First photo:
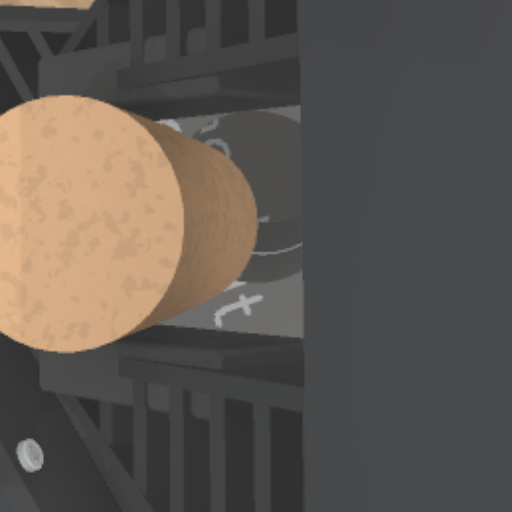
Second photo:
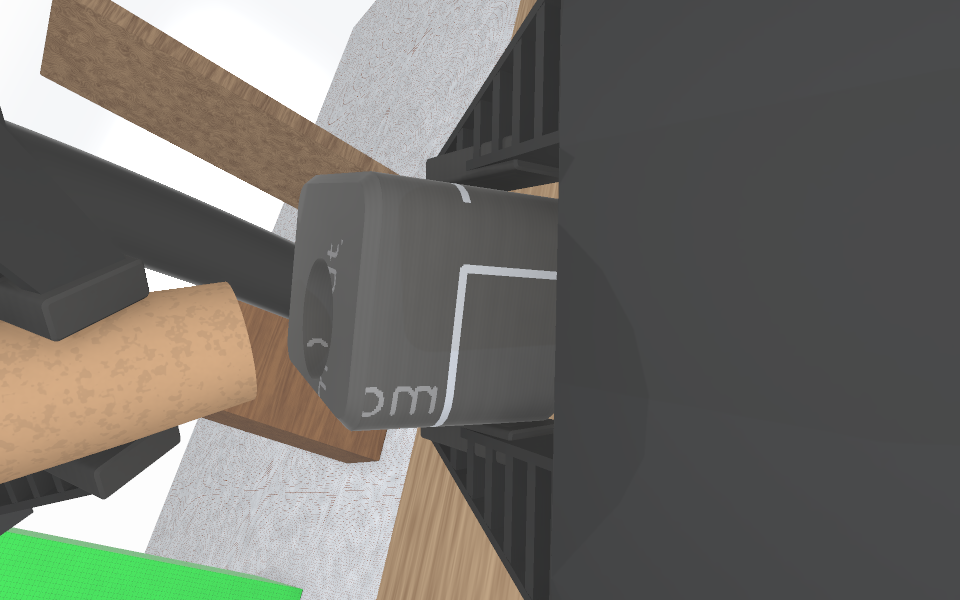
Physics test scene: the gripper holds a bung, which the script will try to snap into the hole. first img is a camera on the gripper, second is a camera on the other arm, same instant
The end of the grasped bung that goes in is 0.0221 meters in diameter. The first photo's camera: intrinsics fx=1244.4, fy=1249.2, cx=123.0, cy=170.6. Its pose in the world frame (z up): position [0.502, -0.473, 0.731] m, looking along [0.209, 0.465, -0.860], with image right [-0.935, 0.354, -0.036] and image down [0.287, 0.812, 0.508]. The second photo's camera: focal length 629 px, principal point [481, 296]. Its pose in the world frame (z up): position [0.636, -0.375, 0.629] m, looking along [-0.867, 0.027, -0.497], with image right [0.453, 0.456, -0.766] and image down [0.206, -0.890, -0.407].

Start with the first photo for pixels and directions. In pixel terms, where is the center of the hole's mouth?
[254, 197]
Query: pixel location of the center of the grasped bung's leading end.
[176, 222]
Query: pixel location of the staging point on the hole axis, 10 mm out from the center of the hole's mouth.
[249, 213]
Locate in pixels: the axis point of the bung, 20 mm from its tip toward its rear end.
[122, 222]
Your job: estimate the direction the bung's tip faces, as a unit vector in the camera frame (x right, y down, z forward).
[0.32, 0.04, 0.95]
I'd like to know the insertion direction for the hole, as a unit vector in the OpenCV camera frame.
[0.16, -0.17, 0.97]
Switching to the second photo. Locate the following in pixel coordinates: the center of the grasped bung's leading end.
[239, 340]
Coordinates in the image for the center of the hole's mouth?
[316, 318]
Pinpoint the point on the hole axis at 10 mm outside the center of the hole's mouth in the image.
[260, 316]
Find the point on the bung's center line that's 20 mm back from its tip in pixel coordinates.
[100, 373]
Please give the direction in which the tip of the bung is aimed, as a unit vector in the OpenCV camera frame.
[0.84, -0.21, 0.50]
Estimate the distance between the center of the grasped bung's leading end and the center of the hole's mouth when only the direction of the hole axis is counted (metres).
0.0144
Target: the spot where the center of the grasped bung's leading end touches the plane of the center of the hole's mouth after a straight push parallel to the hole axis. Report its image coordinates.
[325, 342]
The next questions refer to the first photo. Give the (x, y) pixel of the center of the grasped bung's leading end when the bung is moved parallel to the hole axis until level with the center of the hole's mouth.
[189, 199]
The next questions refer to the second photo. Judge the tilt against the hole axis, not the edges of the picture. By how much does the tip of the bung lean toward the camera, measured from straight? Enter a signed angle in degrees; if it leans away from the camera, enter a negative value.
-2°
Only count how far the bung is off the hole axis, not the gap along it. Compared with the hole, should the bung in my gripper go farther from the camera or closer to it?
It should go farther from the camera.
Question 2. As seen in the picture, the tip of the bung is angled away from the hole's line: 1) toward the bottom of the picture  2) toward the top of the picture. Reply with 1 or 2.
2
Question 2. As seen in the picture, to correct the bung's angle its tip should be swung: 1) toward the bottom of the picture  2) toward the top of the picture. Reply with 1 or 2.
1
